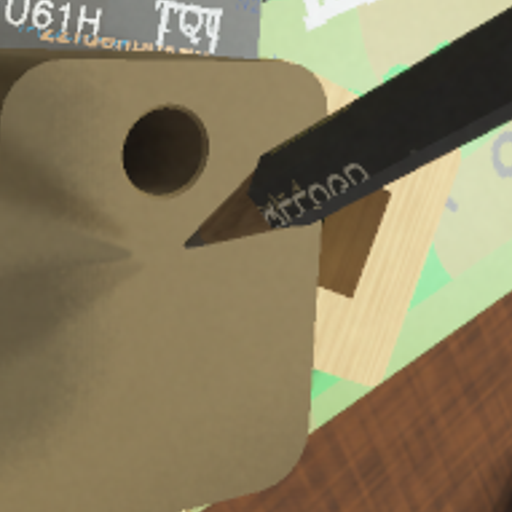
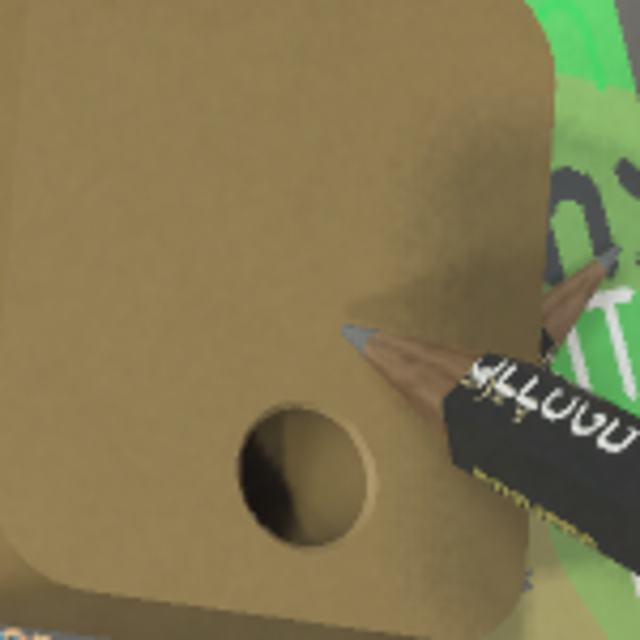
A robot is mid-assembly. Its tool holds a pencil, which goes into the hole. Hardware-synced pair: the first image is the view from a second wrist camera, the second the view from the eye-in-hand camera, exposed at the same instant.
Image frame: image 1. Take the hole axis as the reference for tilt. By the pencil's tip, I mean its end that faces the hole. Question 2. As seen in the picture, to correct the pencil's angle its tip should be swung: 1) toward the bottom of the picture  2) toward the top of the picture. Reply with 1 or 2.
2
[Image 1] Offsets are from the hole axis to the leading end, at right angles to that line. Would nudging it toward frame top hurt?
No
